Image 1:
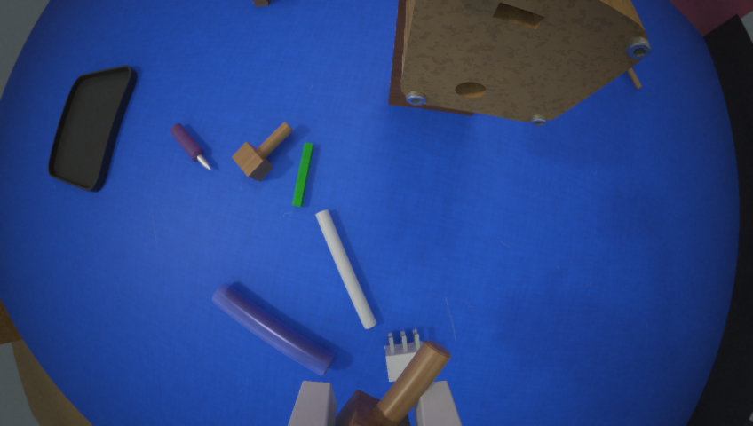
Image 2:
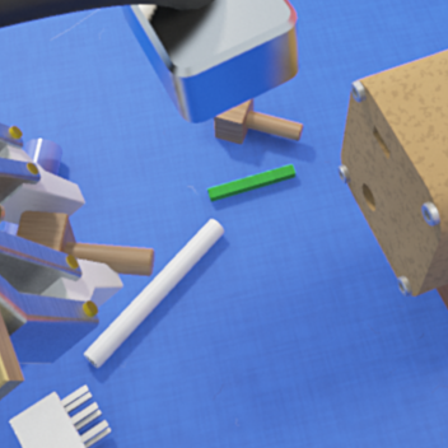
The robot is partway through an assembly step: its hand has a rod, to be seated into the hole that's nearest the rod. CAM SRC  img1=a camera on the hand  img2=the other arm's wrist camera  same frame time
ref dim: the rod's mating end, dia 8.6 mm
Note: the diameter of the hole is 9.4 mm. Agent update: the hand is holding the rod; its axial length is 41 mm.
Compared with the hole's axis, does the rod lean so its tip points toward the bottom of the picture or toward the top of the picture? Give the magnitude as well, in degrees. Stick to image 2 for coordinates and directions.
24° down
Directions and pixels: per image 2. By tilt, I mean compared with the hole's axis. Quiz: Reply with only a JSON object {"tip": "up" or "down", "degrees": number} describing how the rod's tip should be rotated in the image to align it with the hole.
{"tip": "up", "degrees": 24}
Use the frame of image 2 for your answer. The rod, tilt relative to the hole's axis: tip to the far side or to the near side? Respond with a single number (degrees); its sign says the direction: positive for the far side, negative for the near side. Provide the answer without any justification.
-10
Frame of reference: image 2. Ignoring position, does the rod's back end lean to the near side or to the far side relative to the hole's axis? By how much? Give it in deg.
10° to the far side
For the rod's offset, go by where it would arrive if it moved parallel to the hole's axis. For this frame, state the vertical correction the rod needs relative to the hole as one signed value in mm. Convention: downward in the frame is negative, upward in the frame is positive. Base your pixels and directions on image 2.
-4.2 mm
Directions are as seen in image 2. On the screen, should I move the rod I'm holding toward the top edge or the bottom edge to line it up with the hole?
bottom
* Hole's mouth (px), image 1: (470, 90)
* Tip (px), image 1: (439, 347)
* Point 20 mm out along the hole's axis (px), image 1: (471, 154)
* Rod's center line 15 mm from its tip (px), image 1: (408, 389)
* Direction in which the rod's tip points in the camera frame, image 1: [0.53, -0.84, 0.10]
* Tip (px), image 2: (152, 262)
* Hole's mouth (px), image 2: (368, 197)
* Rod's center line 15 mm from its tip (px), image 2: (104, 258)
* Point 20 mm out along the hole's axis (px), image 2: (312, 217)
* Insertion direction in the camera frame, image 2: [0.93, -0.30, 0.22]
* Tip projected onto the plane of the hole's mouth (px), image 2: (363, 185)
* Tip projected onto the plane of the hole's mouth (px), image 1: (458, 86)
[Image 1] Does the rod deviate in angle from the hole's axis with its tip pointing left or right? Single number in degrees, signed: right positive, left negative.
24
